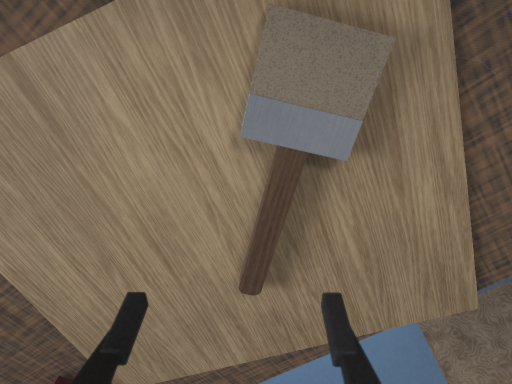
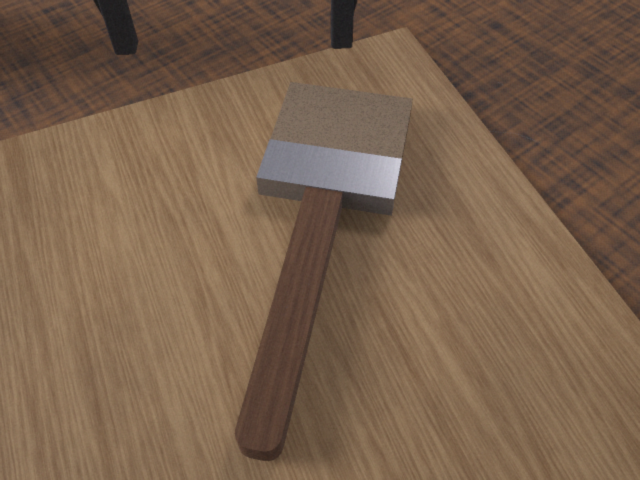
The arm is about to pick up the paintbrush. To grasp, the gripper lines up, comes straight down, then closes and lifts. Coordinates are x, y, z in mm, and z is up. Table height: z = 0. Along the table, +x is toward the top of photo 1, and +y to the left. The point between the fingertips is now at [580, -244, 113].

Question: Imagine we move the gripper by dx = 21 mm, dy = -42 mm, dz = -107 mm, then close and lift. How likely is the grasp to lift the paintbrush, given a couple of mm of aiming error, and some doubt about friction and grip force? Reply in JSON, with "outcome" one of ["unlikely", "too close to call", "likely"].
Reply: {"outcome": "too close to call"}

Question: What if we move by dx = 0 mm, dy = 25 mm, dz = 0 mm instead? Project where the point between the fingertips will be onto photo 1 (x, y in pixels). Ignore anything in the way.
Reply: [166, 298]

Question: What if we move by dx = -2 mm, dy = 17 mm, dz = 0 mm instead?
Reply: [190, 303]
